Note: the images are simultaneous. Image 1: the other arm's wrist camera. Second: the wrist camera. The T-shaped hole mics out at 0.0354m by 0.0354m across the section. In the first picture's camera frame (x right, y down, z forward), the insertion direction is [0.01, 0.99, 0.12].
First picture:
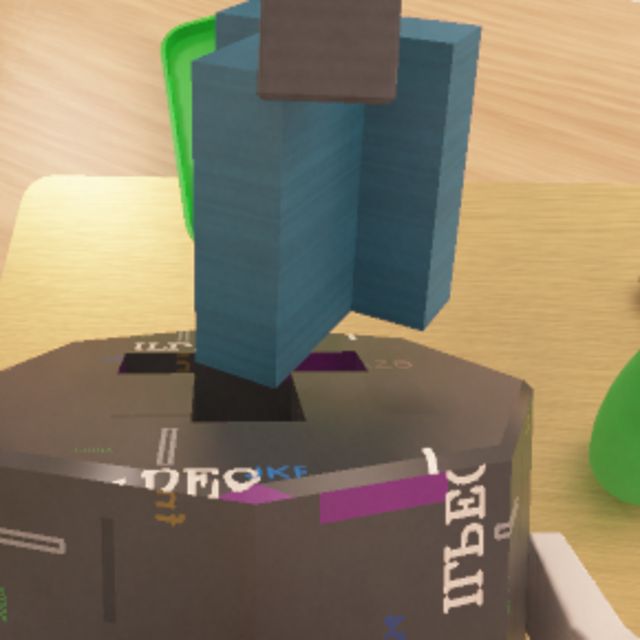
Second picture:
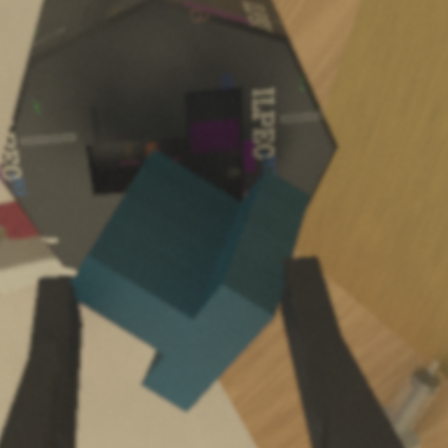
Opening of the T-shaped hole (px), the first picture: (243, 382)
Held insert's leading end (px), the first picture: (294, 318)
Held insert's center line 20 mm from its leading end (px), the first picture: (299, 188)
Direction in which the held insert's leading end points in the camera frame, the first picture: [0.00, 0.90, 0.44]
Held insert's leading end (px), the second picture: (205, 206)
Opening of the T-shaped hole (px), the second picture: (166, 164)
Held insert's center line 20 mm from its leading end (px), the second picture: (181, 258)
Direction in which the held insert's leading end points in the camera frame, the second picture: [0.33, -0.54, 0.78]
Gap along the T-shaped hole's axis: 7 mm
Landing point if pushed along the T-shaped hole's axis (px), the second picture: (203, 189)
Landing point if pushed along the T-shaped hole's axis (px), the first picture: (294, 367)
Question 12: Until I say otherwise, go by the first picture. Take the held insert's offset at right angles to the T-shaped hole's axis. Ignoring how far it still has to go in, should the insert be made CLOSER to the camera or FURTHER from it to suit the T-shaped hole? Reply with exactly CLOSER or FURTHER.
CLOSER
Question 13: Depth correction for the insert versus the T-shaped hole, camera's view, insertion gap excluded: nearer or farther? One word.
nearer
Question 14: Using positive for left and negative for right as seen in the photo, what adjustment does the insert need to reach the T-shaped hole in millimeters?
+7 mm
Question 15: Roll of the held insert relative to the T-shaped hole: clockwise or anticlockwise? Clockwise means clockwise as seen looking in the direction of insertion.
Clockwise
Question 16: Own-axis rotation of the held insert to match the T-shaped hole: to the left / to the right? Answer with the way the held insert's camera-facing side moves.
Right
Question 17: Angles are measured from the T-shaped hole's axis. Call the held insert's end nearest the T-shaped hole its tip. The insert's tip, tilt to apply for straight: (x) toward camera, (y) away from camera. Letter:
x
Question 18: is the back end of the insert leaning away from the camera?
no
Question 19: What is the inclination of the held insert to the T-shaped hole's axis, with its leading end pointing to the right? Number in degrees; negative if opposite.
-1
